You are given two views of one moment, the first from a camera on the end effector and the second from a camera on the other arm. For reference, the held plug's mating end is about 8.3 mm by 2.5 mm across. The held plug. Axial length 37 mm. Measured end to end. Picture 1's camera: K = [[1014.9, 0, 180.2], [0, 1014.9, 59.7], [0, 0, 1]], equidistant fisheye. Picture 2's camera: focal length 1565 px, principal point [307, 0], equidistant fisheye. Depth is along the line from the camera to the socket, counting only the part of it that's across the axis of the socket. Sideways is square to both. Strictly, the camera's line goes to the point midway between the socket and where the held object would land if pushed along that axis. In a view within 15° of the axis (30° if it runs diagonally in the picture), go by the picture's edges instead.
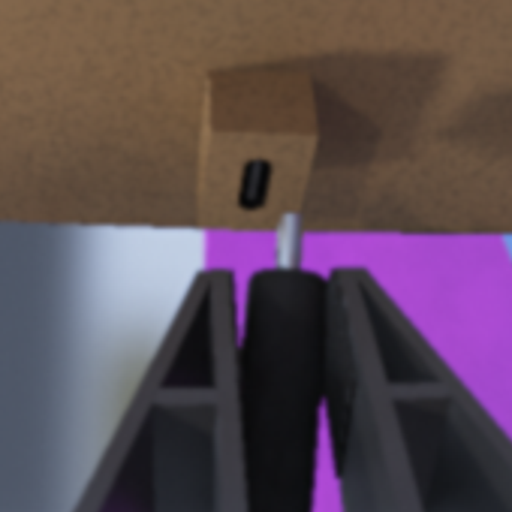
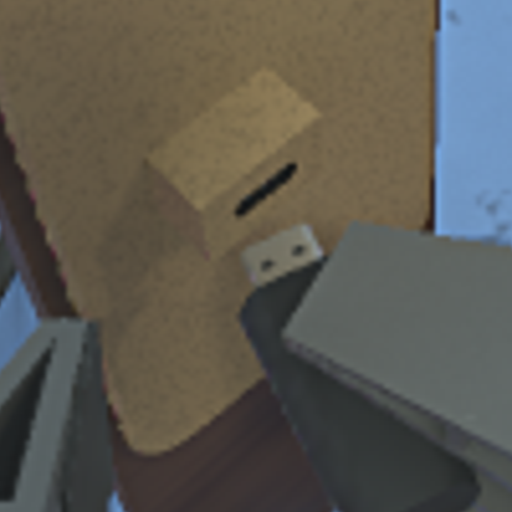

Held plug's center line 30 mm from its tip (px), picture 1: [269, 499]
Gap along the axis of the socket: 3.4 mm
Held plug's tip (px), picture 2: [273, 241]
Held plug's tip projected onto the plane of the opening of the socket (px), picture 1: [288, 199]
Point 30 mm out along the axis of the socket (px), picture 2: [465, 370]

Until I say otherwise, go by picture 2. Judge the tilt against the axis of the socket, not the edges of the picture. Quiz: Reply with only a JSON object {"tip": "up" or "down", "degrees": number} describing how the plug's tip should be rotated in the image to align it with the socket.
{"tip": "down", "degrees": 16}
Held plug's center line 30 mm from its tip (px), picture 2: [393, 462]
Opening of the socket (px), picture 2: [265, 190]
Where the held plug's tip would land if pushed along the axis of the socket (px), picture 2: [252, 222]
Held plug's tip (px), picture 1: [290, 223]

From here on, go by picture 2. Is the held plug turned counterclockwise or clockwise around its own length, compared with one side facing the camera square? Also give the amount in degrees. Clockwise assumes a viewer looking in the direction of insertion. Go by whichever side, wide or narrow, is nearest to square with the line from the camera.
Can't tell exactly from this view: probably between 19° clockwise and 13° counterclockwise. I'd look again from closer, or from another side.

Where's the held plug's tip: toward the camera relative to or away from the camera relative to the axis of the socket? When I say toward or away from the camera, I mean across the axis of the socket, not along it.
Away

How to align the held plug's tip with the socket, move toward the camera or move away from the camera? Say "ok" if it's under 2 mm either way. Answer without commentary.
Toward
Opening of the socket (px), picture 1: [254, 185]

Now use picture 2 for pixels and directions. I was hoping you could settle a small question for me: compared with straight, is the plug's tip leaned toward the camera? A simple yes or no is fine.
No
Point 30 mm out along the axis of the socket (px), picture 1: [270, 437]
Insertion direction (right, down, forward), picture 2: [-0.68, -0.55, 0.49]

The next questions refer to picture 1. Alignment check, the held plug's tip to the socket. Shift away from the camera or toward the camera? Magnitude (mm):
Toward, 3.0 mm

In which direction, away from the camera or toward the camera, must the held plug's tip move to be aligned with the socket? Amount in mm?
Toward, 3.0 mm
